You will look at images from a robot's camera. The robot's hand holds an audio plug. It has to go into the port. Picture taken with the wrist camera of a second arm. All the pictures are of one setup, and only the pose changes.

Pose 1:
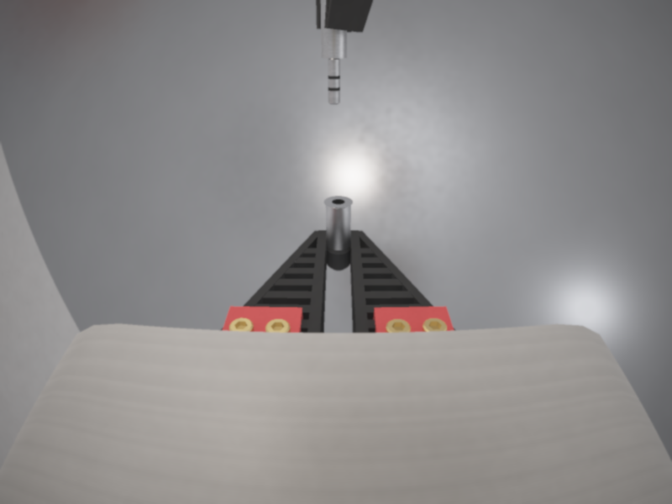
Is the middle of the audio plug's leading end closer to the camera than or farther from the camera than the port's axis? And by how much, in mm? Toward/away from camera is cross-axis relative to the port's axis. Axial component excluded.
Farther, 8.0 mm
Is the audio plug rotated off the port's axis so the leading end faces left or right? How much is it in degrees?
0 degrees
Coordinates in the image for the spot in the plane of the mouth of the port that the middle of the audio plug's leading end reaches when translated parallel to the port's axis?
[334, 191]
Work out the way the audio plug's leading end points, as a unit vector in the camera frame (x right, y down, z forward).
[0.00, 0.85, 0.53]
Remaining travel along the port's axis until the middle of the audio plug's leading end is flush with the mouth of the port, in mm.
28.6 mm

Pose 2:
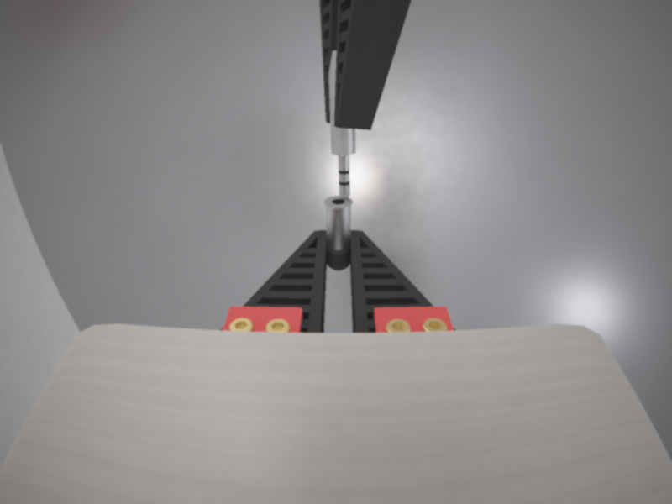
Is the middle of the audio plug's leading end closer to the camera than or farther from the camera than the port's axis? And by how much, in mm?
Farther, 3.1 mm
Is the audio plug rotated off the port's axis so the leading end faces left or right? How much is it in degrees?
Right, 2 degrees
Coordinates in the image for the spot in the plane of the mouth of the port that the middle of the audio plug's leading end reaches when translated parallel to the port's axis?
[344, 197]
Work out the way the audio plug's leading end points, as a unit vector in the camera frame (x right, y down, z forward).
[0.03, 0.90, 0.43]
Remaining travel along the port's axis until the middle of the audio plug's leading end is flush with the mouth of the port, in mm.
0.3 mm

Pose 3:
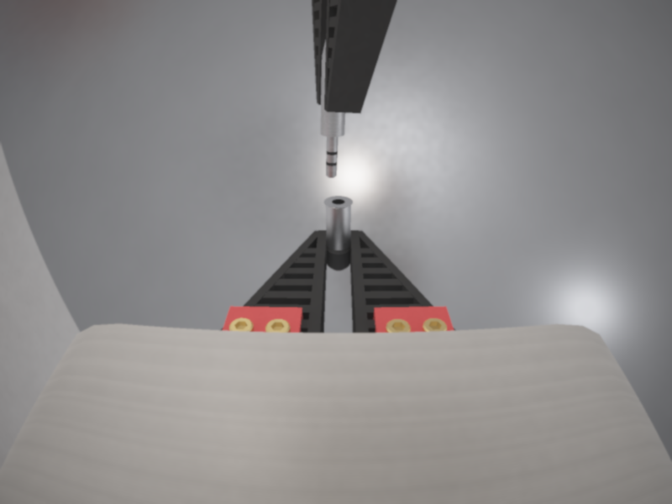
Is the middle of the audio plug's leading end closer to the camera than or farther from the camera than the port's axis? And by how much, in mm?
Farther, 7.5 mm
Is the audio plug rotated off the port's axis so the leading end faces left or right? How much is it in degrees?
Left, 2 degrees
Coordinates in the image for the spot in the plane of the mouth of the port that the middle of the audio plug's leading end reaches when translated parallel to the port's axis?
[331, 192]
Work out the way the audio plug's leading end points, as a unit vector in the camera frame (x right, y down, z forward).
[-0.03, 0.85, 0.52]
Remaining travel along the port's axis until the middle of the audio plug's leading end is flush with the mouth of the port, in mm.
5.3 mm

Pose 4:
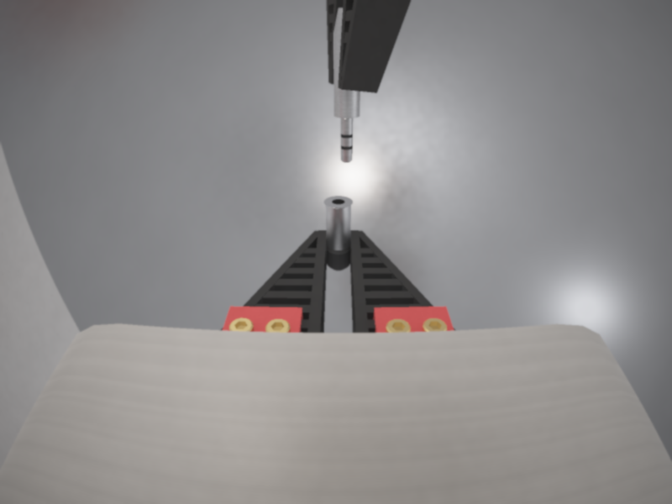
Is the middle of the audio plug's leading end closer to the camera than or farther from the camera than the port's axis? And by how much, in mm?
Farther, 2.0 mm
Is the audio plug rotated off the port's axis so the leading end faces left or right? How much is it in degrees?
0 degrees
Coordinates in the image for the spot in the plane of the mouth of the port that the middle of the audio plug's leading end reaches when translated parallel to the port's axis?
[346, 199]
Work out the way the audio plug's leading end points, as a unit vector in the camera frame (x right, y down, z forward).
[0.00, 0.85, 0.53]
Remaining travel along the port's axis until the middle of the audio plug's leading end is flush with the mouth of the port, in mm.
12.3 mm

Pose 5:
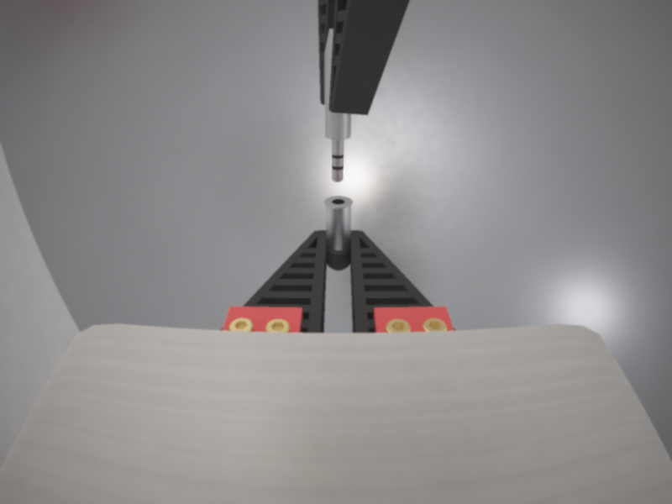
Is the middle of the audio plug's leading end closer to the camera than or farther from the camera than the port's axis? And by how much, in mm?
Farther, 1.1 mm
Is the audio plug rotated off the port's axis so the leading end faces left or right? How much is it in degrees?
0 degrees
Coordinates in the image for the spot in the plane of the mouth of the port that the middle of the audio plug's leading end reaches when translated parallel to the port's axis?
[337, 200]
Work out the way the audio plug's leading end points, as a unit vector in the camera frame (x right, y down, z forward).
[-0.01, 0.84, 0.55]
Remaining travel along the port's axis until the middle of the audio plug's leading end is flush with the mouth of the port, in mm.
6.4 mm

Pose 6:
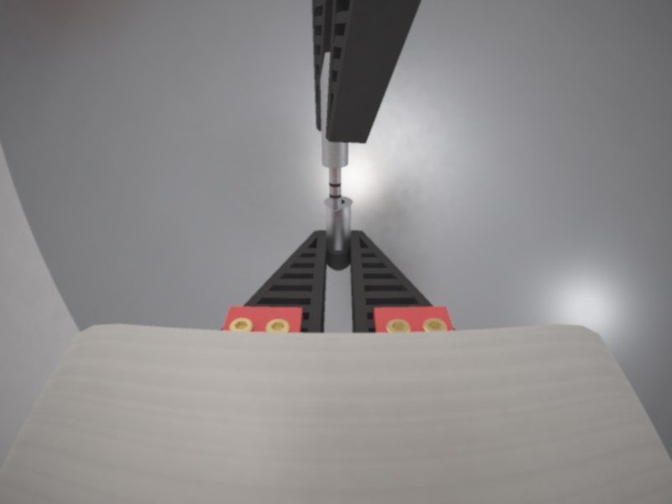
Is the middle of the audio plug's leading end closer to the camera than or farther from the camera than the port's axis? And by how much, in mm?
Closer, 5.4 mm
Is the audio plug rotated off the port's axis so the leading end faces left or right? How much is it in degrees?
0 degrees
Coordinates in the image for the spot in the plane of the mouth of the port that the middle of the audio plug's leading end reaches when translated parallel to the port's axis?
[335, 209]
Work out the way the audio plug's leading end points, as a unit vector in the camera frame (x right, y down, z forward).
[0.00, 0.85, 0.53]
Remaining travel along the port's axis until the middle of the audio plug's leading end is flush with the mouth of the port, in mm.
0.2 mm

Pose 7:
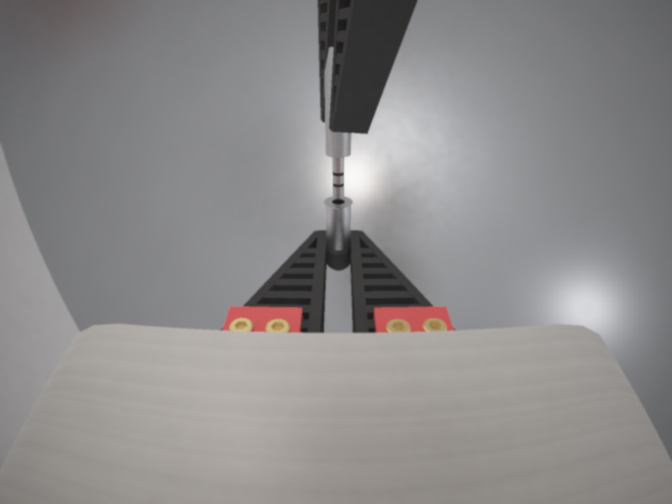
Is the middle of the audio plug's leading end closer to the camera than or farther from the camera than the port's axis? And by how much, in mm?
0.0 mm
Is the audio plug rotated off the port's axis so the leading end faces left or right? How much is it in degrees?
0 degrees
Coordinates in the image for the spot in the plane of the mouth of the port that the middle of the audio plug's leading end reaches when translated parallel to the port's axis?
[338, 201]
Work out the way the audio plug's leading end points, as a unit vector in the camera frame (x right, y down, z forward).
[0.00, 0.85, 0.53]
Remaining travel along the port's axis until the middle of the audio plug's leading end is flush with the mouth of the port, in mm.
1.3 mm

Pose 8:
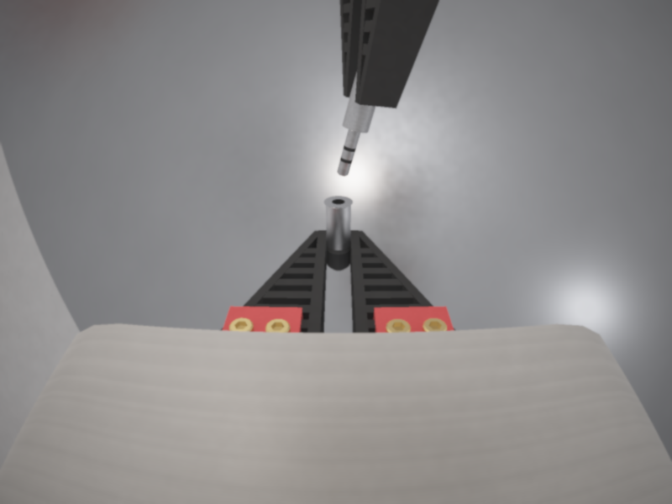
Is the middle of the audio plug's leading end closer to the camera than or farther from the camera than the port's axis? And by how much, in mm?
Closer, 4.2 mm
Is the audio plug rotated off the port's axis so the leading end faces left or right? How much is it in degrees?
Left, 14 degrees
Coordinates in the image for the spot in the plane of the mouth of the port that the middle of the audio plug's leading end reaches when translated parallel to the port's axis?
[342, 207]
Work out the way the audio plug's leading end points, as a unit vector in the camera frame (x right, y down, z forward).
[-0.25, 0.83, 0.51]
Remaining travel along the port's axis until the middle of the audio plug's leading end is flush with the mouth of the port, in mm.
10.5 mm
